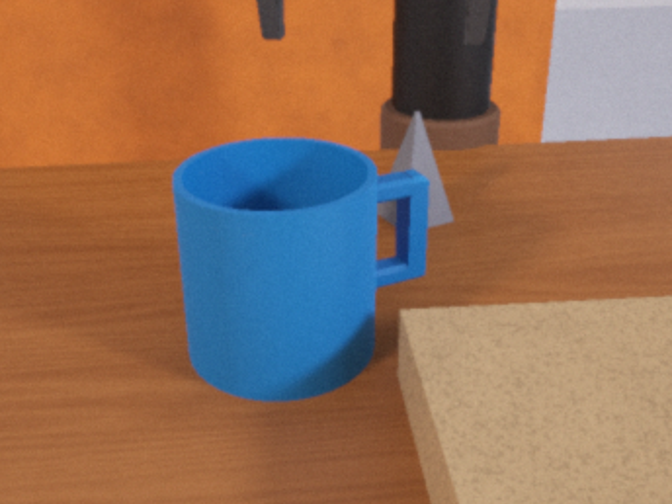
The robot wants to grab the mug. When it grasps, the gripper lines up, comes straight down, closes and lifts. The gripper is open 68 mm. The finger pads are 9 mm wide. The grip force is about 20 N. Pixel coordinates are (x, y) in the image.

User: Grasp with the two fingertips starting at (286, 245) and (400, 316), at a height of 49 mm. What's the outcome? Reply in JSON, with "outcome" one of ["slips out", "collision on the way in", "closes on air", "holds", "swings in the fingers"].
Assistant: {"outcome": "holds"}
